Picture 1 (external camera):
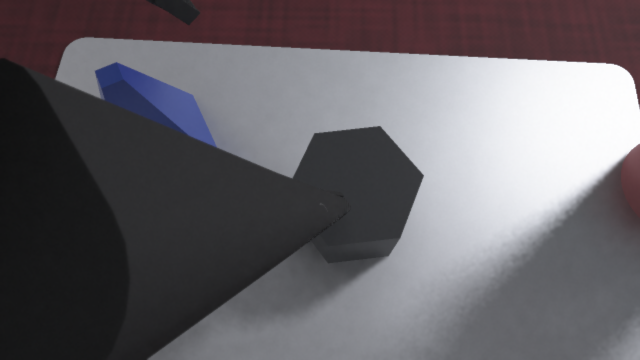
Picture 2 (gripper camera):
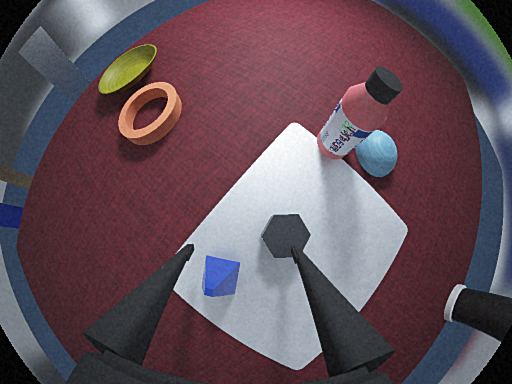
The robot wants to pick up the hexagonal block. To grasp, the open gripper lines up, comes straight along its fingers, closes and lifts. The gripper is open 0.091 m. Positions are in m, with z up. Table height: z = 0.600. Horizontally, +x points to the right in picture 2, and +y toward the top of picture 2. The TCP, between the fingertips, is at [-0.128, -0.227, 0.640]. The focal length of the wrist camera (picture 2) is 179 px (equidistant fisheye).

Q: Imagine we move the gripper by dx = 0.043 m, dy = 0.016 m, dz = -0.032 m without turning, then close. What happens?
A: It's held firmly, and lifts cleanly.

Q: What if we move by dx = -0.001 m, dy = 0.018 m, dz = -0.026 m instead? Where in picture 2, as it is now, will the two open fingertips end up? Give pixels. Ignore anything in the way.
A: [201, 227] and [285, 229]

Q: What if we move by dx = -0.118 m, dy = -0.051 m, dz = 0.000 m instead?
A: [108, 276] and [171, 293]
